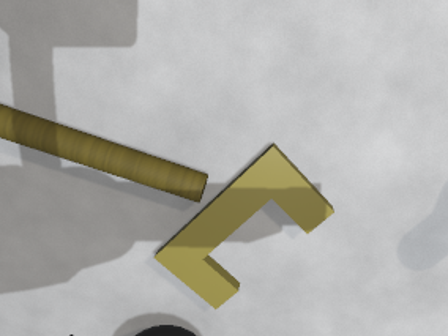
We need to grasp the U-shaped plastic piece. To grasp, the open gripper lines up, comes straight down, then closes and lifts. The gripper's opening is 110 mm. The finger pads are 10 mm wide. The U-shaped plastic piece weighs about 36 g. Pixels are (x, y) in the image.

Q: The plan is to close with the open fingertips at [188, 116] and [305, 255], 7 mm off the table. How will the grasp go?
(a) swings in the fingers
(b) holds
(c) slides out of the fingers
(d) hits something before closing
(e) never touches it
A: b
